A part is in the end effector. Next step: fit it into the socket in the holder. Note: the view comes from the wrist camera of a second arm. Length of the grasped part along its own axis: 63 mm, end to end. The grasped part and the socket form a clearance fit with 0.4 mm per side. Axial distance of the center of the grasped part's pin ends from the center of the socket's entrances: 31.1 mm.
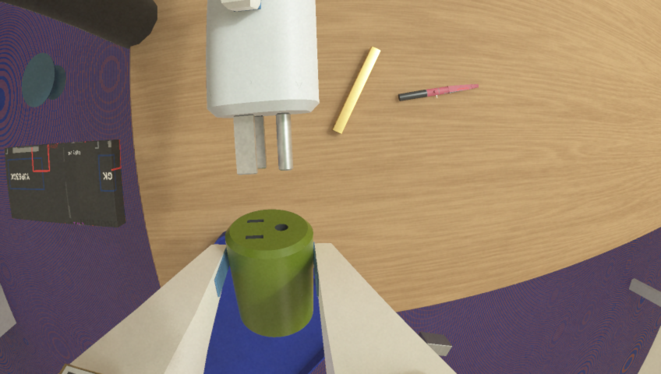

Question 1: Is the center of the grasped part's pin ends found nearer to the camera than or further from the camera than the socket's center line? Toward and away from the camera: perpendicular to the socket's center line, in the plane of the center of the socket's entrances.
Nearer

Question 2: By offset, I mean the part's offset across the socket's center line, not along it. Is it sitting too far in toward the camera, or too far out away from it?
Too far in toward the camera

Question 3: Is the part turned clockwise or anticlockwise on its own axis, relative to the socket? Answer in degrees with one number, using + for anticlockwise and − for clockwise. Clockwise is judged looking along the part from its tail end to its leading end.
-12

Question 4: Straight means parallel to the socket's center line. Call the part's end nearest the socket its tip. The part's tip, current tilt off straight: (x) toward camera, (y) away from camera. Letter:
x

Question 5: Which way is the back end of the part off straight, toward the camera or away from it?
Away from the camera, by 13°.

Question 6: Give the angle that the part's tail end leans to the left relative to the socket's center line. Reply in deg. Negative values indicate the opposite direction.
1
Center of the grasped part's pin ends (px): (268, 170)
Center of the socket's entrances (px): (267, 228)
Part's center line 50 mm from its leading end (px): (262, 19)
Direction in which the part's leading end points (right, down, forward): [0.04, 0.98, 0.19]
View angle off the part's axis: 83°
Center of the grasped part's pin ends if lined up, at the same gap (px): (262, 155)
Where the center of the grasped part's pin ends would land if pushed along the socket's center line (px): (273, 249)
